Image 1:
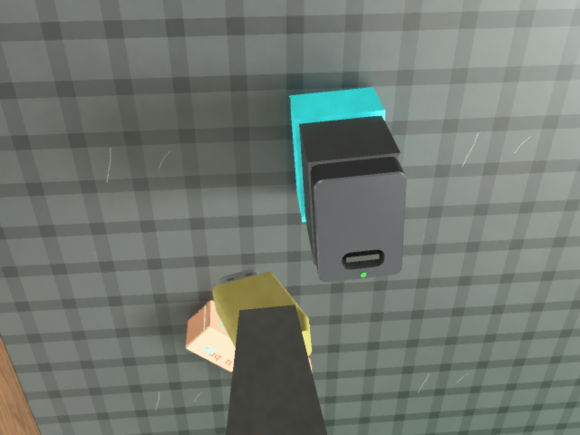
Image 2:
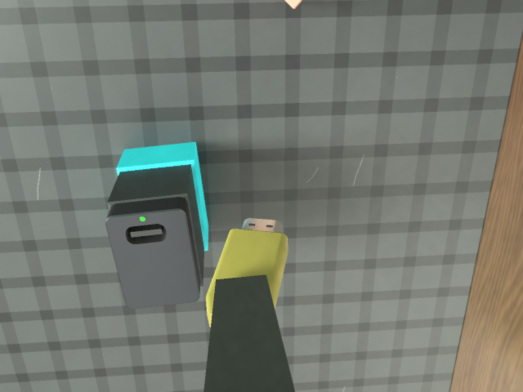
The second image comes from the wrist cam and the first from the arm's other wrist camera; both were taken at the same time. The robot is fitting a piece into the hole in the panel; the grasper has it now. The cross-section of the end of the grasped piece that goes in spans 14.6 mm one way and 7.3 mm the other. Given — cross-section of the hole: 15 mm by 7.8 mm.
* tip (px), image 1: (238, 281)
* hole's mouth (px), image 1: (363, 259)
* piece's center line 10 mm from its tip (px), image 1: (246, 295)
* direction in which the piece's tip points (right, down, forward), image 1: [-0.35, -0.33, 0.88]
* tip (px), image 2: (263, 226)
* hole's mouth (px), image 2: (146, 234)
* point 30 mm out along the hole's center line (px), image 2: (134, 281)
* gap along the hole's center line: 4.0 mm
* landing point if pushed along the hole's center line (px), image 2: (262, 220)
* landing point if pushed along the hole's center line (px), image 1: (237, 274)
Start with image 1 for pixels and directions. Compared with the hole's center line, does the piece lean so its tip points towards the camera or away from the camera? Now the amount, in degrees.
12° away
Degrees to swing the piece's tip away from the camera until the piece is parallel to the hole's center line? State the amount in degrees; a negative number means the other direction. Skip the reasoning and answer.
-12
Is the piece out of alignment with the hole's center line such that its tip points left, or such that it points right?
left
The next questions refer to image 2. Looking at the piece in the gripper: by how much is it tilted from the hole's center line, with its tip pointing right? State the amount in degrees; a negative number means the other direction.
15
